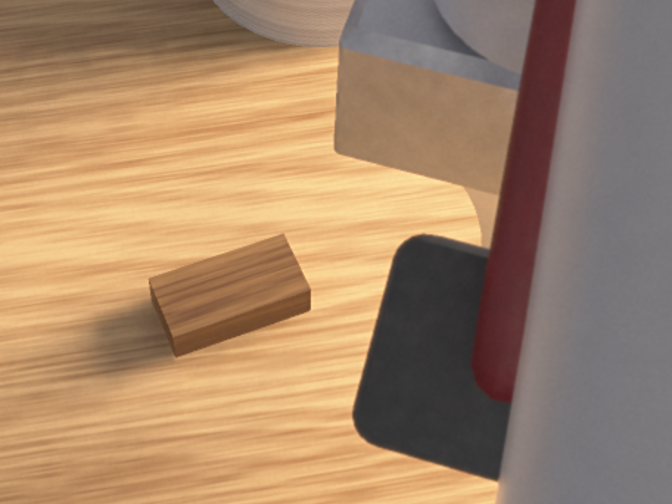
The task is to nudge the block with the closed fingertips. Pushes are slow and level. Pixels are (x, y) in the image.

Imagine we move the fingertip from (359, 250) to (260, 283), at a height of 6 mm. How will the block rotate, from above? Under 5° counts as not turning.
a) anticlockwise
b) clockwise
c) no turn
c
